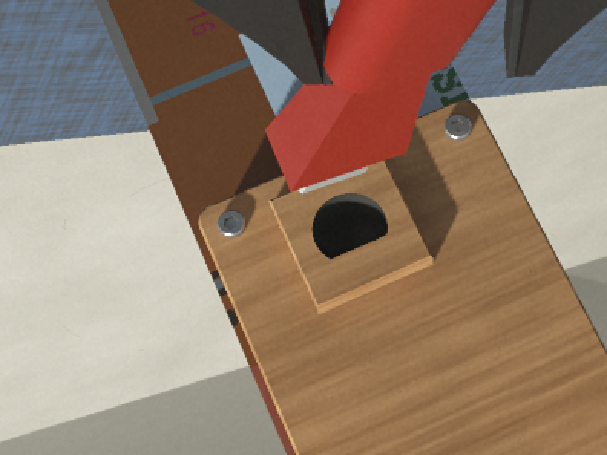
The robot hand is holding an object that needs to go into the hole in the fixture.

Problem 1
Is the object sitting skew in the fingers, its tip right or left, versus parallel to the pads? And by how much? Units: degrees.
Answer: Left, 15°

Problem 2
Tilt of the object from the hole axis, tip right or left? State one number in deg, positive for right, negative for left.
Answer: -14

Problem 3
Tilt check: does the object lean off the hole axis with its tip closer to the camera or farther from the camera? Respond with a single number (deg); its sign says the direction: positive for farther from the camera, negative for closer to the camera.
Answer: 9

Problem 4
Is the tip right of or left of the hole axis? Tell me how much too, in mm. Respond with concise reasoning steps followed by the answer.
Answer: Tip at (324, 162), hole at (350, 228)
Gap along the axis ≈ 30.3 mm
Pushed straight in, it lands at (340, 230)
Its miss has a component of 9.8 px left
Scale that way ≈ 5.72 px/mm
Offset = 9.8 / 5.72 = 1.7 mm
=> Left, 1.7 mm
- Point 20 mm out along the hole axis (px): (340, 185)
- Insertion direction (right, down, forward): [0.00, 0.33, 0.94]
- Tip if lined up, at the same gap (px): (335, 159)
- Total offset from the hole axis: 1.7 mm
